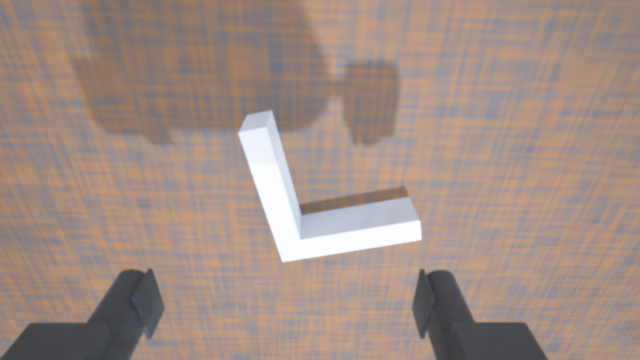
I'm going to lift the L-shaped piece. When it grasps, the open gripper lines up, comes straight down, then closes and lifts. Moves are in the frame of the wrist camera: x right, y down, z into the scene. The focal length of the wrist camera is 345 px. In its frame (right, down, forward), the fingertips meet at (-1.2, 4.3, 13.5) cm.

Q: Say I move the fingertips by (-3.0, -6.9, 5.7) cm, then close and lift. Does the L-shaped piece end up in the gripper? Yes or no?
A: Yes

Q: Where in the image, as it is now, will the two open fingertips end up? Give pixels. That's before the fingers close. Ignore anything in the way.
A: (152, 132) and (332, 133)

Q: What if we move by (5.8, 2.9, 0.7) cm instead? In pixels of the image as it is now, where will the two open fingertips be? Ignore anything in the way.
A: (308, 353) and (549, 352)

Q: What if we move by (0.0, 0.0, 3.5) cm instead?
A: (192, 266) and (395, 266)

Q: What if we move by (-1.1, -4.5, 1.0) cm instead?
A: (143, 173) and (381, 175)

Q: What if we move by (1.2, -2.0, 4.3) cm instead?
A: (222, 224) and (415, 224)

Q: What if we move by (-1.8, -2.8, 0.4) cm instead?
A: (120, 215) and (369, 216)

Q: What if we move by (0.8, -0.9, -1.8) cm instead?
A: (159, 279) and (454, 279)

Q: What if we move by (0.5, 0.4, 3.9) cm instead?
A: (206, 272) and (404, 272)
